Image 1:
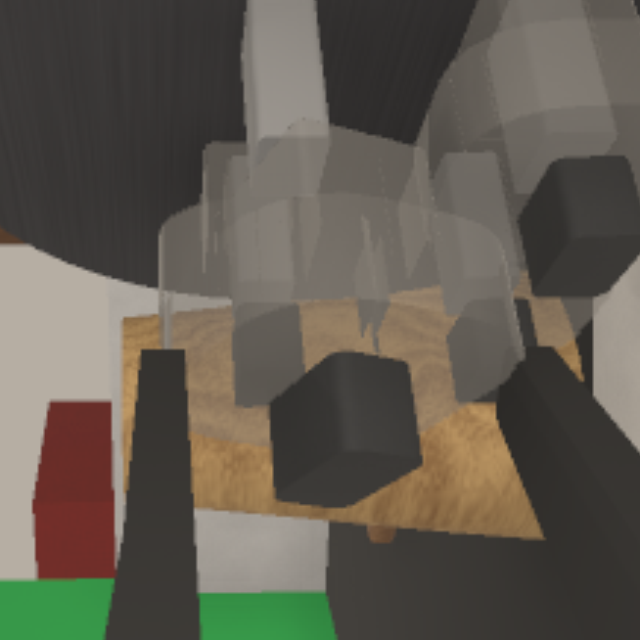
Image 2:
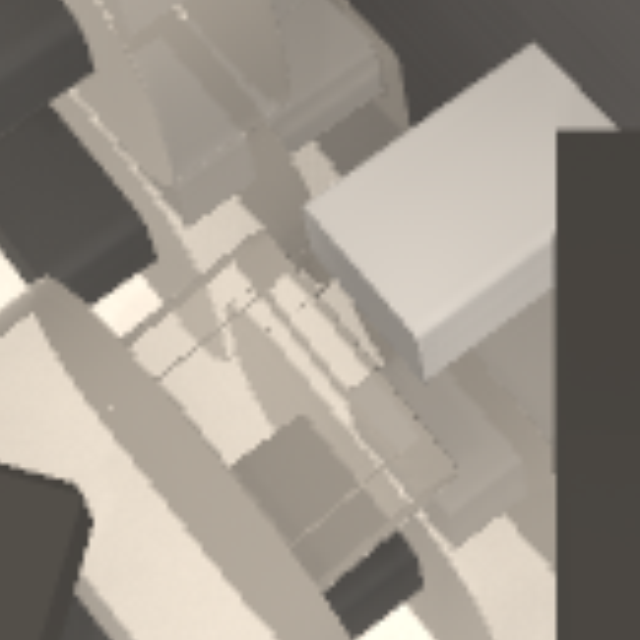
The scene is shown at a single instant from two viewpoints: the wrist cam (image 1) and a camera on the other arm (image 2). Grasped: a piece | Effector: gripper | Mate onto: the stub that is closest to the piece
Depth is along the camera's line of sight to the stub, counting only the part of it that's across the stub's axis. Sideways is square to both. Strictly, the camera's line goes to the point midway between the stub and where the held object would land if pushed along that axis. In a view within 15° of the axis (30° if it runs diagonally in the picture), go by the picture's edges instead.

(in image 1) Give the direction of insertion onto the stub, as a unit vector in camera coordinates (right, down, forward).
[-0.02, -0.87, 0.49]
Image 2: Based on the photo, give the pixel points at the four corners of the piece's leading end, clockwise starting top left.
(262, 223), (463, 472), (418, 495), (232, 263)
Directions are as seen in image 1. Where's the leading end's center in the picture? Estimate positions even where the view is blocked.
(315, 185)
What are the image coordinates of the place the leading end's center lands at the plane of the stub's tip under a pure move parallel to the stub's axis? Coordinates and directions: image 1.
(312, 157)
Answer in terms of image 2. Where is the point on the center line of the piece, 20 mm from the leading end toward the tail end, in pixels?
(178, 499)
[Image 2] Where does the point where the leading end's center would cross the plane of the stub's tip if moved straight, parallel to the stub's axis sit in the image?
(385, 332)
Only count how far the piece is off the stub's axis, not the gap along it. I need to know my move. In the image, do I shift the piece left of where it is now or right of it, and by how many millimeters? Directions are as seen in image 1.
Left of it, 3.8 mm
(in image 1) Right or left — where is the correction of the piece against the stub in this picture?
Left
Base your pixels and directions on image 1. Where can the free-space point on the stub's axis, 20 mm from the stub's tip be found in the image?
(299, 283)
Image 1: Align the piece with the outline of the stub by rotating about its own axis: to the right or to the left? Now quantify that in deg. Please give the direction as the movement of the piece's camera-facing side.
22.3° left
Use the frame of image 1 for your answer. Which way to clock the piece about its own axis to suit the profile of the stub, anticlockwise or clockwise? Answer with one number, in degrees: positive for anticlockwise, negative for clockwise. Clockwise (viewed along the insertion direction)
+22.3
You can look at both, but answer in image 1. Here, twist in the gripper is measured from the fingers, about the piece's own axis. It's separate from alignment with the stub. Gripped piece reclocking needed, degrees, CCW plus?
+22.3°
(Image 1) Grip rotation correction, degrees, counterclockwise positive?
+22.3°
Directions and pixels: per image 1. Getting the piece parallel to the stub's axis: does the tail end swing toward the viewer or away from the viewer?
away
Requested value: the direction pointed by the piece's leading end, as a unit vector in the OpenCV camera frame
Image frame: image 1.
[0.00, -0.84, 0.54]
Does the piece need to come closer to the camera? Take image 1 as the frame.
No.
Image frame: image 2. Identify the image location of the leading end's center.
(343, 363)
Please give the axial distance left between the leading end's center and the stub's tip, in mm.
5.0
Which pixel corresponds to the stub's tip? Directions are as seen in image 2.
(363, 294)
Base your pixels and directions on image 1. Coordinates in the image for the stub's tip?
(289, 168)
